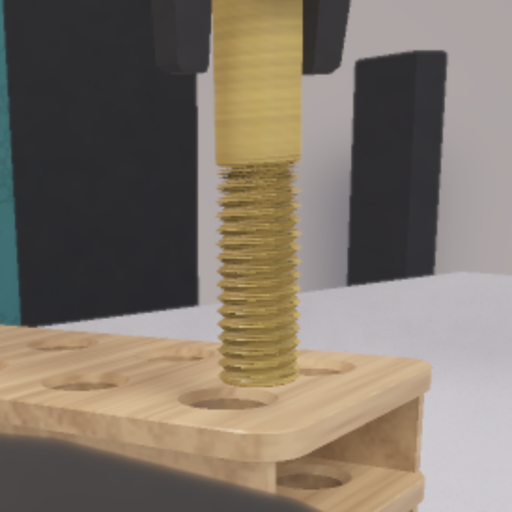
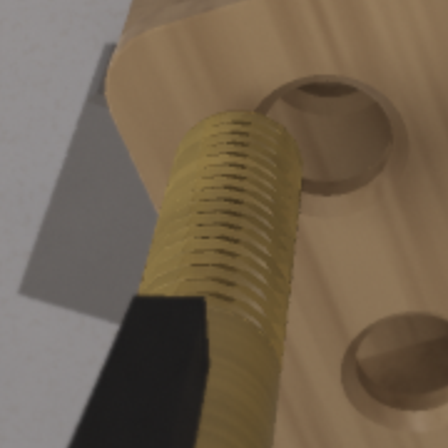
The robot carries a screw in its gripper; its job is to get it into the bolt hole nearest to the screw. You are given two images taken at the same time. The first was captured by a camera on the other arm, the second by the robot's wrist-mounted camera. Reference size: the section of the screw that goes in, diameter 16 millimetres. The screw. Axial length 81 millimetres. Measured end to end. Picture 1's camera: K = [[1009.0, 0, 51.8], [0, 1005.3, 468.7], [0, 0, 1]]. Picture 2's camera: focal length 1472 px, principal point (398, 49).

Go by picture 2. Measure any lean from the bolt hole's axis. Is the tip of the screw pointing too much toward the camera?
No
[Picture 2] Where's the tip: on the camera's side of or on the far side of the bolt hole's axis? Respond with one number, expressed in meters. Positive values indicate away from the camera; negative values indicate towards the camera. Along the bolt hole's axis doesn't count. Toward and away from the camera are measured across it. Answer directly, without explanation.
0.000
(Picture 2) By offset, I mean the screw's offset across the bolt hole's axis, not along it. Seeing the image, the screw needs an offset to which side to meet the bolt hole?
The right
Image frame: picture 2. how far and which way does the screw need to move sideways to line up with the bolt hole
10 mm right
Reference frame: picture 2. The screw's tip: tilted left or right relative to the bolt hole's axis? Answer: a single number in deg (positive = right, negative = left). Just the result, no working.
1
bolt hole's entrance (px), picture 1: (227, 398)
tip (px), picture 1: (258, 378)
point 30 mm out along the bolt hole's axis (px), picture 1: (228, 250)
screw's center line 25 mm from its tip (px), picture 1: (258, 249)
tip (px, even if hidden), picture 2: (240, 165)
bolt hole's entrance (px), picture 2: (326, 147)
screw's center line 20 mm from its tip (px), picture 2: (223, 253)
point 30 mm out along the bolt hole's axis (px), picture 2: (321, 289)
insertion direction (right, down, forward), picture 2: [-0.03, -0.45, 0.89]
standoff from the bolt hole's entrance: 0.006 m
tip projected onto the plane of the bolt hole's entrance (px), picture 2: (243, 140)
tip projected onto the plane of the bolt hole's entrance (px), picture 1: (258, 407)
